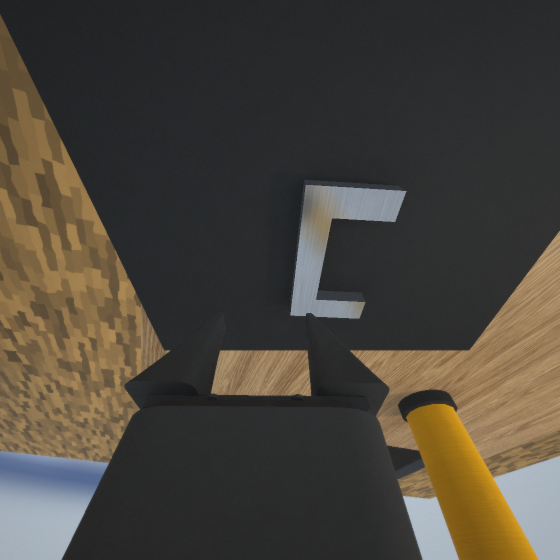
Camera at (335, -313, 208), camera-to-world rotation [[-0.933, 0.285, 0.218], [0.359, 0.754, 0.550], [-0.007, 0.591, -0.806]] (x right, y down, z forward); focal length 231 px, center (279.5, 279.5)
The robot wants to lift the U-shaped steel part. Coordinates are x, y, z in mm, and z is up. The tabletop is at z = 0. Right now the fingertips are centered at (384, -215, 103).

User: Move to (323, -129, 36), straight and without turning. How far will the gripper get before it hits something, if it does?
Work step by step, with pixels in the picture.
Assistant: Path of the gripper's tip: (265, 320) to (356, 312)
Height above the table: 103 mm to 36 mm
Nothing is in the way.
Answer: All the way
